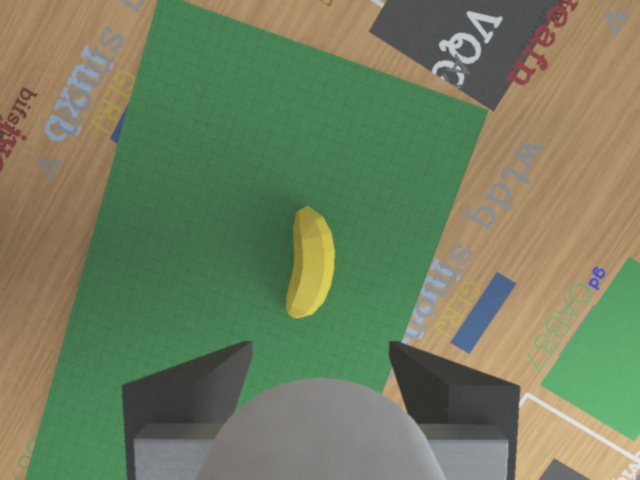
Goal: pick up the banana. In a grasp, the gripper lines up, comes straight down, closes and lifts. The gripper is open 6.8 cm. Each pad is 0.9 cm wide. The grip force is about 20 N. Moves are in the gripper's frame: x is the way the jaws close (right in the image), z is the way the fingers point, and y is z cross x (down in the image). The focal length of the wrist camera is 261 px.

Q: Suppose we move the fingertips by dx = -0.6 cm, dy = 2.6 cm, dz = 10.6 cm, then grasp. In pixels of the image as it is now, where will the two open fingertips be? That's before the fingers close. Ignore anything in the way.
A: [276, 319] and [351, 319]

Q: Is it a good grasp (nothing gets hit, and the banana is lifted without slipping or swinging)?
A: No.
